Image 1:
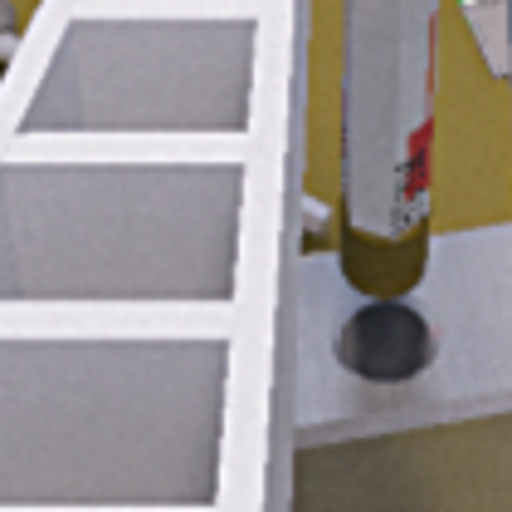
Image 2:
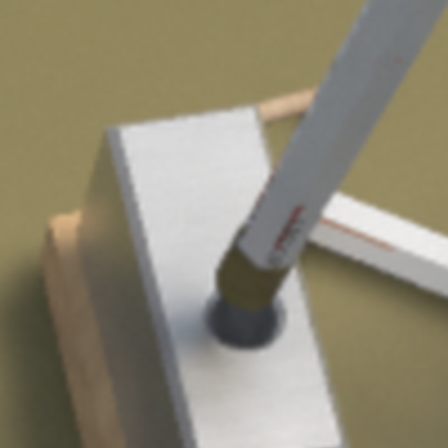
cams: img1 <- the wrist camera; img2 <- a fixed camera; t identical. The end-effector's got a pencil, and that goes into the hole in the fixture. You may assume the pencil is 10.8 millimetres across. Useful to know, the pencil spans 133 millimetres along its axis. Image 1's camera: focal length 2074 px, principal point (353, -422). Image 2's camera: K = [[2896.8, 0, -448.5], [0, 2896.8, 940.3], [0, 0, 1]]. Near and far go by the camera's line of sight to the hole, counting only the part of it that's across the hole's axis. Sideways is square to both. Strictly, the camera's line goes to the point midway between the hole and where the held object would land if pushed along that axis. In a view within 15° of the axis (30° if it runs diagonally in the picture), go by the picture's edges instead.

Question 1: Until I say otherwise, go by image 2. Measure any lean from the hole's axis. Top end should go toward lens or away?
toward
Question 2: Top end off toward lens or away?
away
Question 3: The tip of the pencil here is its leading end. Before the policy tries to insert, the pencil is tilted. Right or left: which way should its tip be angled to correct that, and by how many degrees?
Right, 4 degrees
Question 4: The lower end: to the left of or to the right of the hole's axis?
Left
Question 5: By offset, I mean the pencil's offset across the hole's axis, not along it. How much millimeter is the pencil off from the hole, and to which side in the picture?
2 mm to the left
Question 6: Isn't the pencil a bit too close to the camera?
Yes
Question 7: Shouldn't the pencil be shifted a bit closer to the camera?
No
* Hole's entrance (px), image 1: (385, 334)
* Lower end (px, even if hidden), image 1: (383, 263)
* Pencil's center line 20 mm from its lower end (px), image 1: (386, 164)
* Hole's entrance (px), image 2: (245, 315)
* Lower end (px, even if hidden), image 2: (244, 284)
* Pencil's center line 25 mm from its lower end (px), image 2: (292, 201)
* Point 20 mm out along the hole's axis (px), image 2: (271, 254)
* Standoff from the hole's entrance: 11 mm
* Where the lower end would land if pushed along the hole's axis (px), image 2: (231, 316)
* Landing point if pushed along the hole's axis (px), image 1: (384, 319)
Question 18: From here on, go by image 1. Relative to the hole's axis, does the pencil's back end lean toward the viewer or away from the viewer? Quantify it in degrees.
5° toward
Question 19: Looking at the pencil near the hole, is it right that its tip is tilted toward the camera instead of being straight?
No
